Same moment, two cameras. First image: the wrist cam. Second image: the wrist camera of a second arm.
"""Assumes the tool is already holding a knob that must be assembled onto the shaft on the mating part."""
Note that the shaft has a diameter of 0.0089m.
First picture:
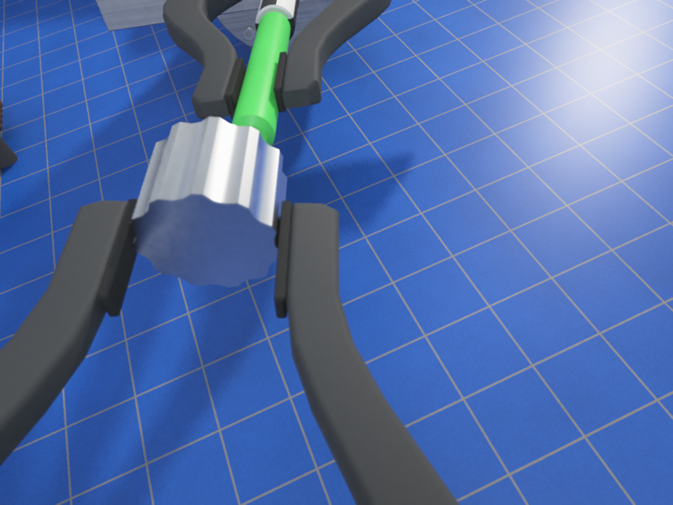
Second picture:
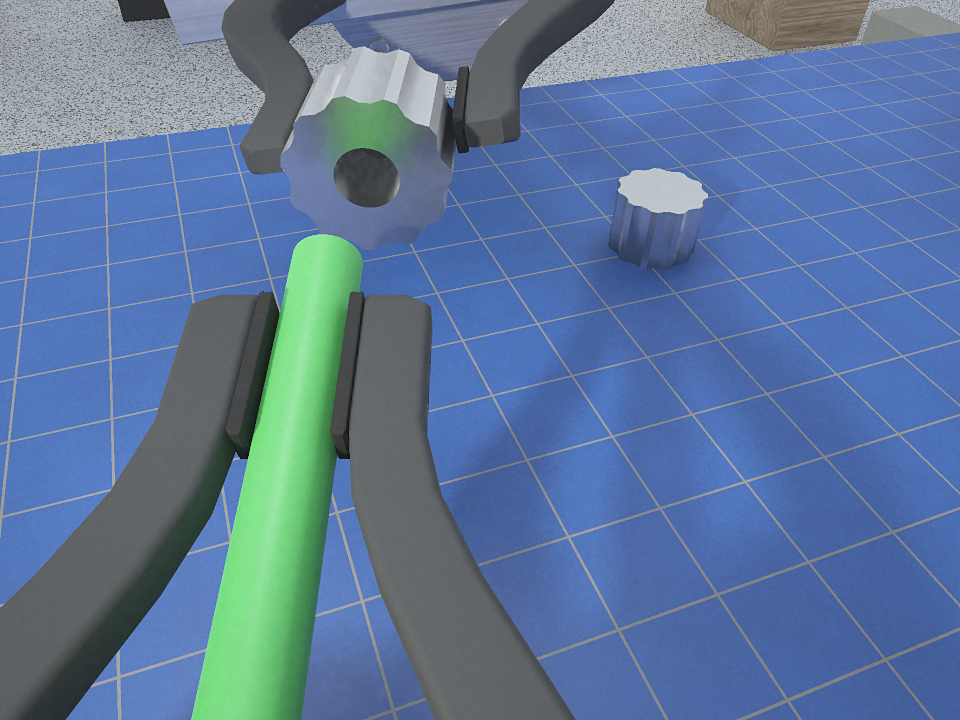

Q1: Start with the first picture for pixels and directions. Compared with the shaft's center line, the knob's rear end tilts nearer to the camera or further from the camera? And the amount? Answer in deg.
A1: 9.2° further
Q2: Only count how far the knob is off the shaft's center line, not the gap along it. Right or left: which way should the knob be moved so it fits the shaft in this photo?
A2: right
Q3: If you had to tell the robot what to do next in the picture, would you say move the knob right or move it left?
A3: I'd say move it right.
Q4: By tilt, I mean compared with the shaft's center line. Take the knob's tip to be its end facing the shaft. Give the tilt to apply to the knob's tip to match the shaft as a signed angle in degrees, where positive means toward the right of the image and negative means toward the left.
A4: +2.5°
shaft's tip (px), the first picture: (251, 138)
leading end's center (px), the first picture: (221, 170)
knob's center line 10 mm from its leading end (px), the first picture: (213, 211)
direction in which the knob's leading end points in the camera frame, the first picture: [0.00, -0.79, 0.61]
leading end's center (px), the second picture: (366, 178)
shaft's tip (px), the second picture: (329, 252)
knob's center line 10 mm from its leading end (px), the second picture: (376, 145)
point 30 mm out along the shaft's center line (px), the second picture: (353, 116)
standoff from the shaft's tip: 13 mm
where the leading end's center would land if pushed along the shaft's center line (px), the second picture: (357, 242)
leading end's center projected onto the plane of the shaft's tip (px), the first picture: (230, 133)
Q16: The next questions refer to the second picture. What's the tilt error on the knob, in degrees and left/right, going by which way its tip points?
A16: 4.1° left
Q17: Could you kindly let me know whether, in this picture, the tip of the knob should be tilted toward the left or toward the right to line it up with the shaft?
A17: The tip should be tilted toward the right.
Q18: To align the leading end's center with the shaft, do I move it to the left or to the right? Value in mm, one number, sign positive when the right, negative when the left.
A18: -3
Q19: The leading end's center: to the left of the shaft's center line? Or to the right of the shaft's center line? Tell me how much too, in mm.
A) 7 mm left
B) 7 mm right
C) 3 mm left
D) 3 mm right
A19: D
